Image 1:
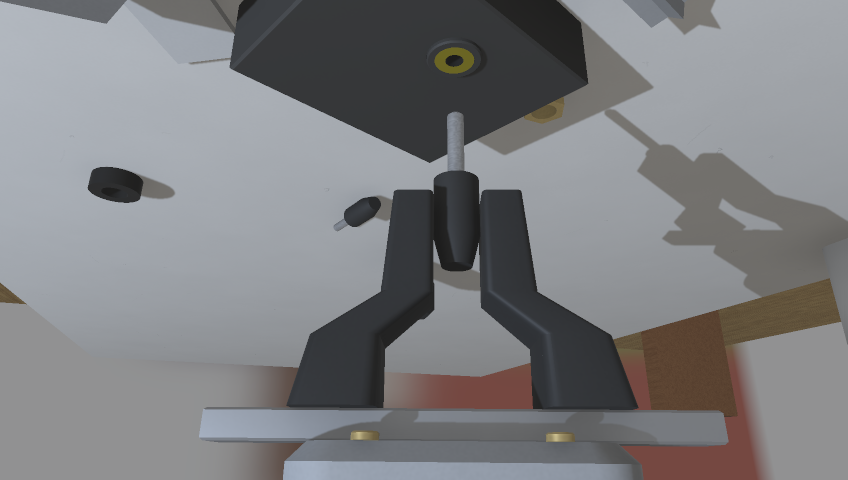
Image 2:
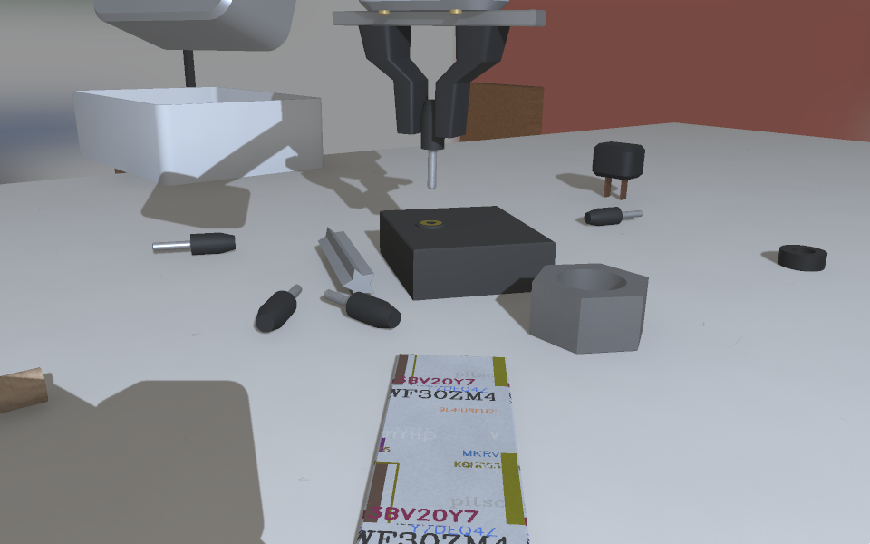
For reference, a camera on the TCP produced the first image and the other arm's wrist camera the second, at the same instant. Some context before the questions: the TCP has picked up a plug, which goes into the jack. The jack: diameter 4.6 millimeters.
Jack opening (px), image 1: [454, 60]
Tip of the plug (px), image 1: [455, 114]
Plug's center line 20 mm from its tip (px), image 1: [456, 188]
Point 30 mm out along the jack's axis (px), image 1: [456, 165]
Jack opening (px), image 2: [431, 222]
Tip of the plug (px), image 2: [431, 188]
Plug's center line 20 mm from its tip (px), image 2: [432, 143]
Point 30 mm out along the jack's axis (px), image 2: [432, 157]
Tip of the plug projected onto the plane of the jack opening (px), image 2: [431, 222]
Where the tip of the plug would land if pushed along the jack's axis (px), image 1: [454, 61]
